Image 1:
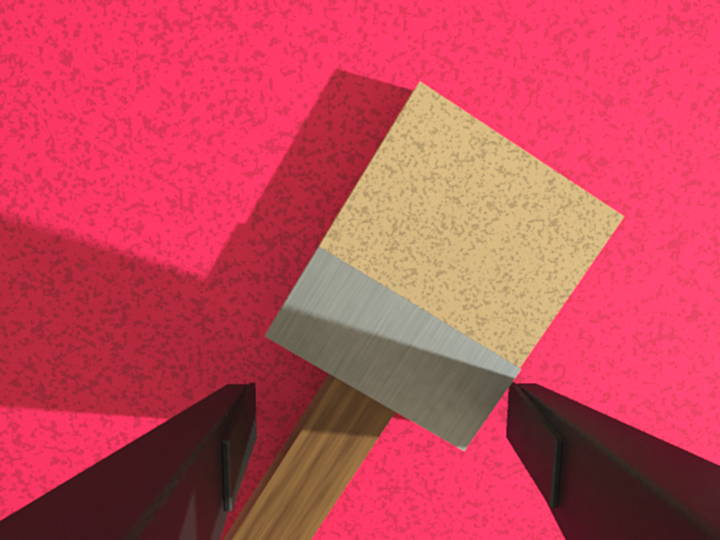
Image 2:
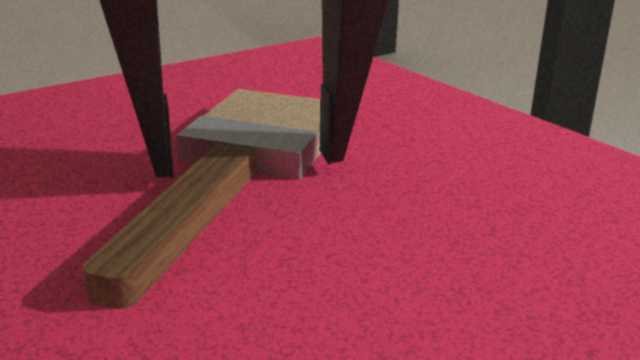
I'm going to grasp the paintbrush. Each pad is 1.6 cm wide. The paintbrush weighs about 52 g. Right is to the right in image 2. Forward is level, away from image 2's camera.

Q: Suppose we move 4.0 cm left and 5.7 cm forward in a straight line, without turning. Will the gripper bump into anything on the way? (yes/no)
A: yes
